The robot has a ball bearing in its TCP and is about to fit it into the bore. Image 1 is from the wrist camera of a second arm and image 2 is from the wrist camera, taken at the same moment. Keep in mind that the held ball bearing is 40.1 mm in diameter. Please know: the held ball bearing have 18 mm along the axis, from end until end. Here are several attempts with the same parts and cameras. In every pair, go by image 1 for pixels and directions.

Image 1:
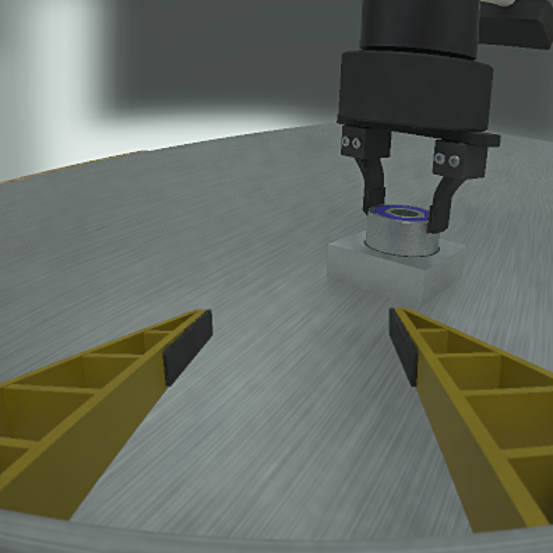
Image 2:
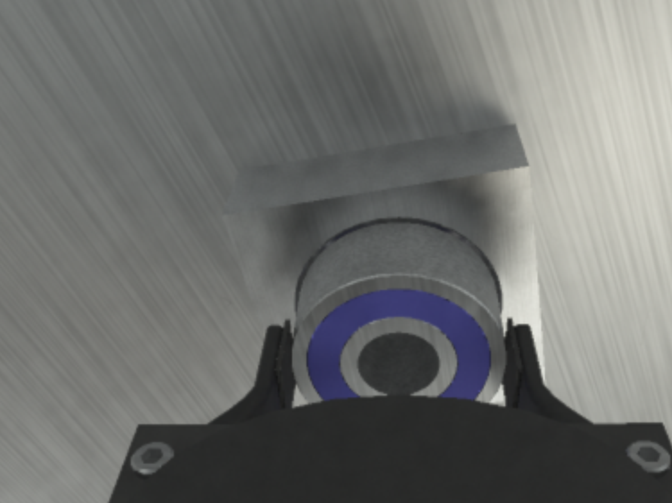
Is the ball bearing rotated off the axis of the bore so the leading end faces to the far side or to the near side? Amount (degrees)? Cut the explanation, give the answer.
0 degrees

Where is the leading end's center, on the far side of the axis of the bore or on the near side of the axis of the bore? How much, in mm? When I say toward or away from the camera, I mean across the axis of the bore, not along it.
0.0 mm
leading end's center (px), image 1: (401, 243)
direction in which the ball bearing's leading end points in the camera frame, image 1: [-0.05, 0.91, 0.41]

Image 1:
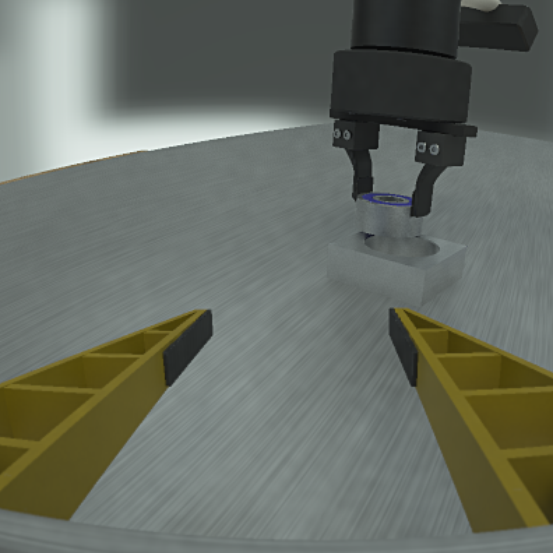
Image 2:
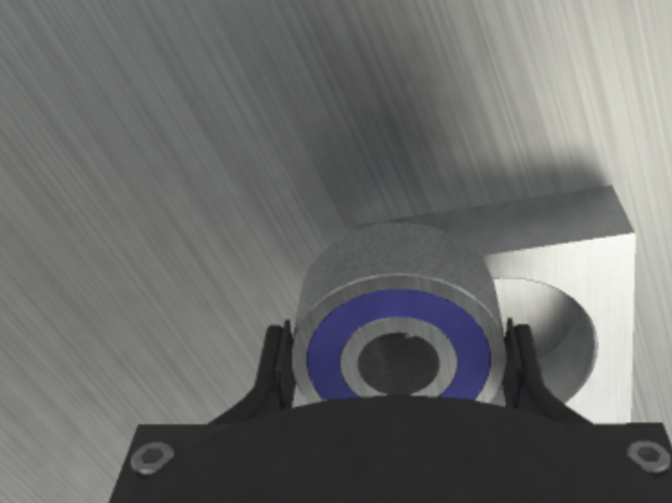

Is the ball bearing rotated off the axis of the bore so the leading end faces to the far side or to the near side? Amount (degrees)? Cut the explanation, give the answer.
1 degree to the near side

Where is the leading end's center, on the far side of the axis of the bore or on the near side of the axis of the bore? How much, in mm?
24.6 mm to the far side
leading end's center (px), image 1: (387, 228)
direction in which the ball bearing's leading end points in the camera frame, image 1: [-0.06, 0.92, 0.39]

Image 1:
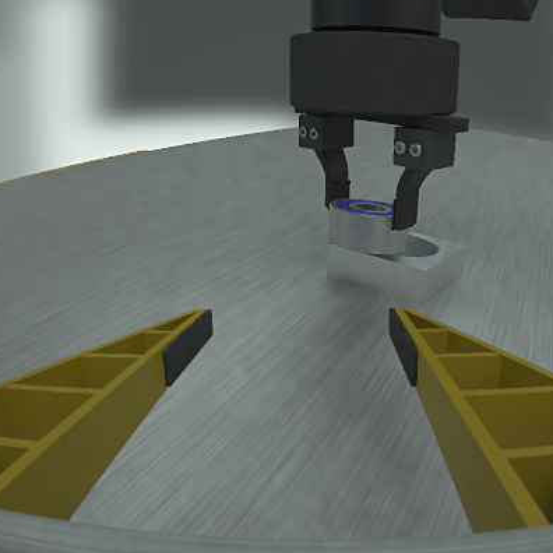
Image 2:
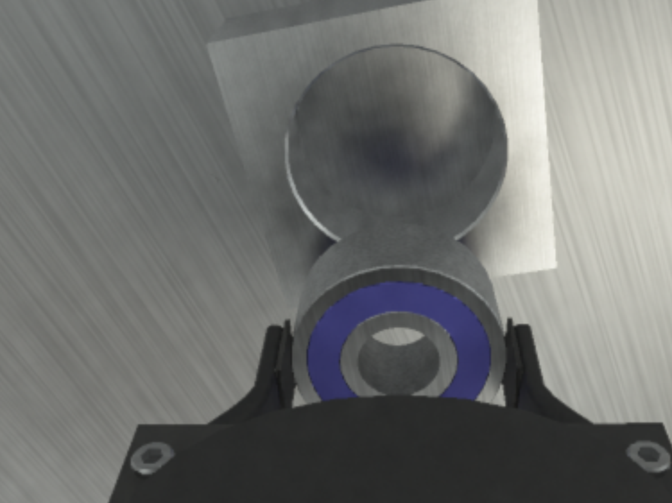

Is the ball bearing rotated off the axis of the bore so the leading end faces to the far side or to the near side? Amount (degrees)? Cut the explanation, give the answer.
2 degrees to the near side

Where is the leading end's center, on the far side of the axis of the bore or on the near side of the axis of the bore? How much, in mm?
24.1 mm to the near side
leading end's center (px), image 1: (366, 241)
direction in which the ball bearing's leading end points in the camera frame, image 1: [-0.08, 0.92, 0.39]

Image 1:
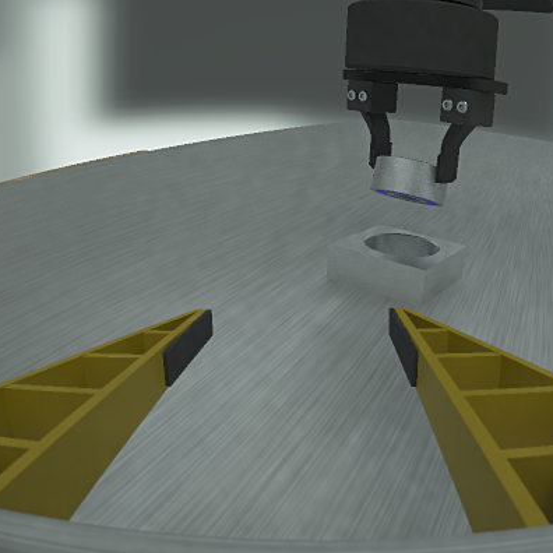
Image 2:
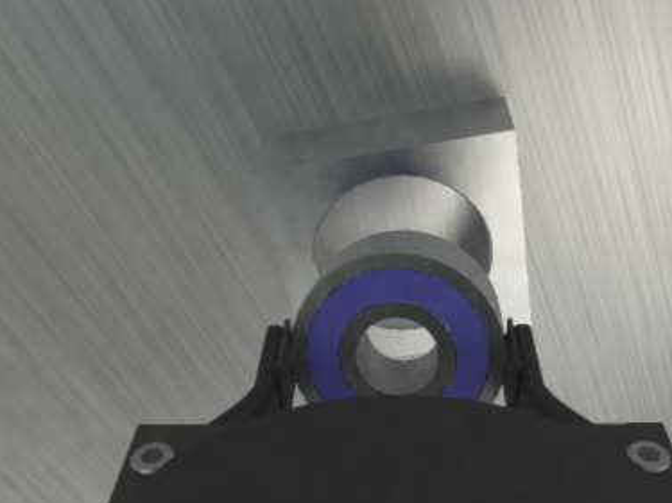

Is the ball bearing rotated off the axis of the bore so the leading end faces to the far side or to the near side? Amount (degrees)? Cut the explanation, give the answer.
17 degrees to the near side

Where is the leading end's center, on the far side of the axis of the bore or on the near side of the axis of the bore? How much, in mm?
0.0 mm
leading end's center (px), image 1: (406, 197)
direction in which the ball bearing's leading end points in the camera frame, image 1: [-0.21, 0.97, 0.14]
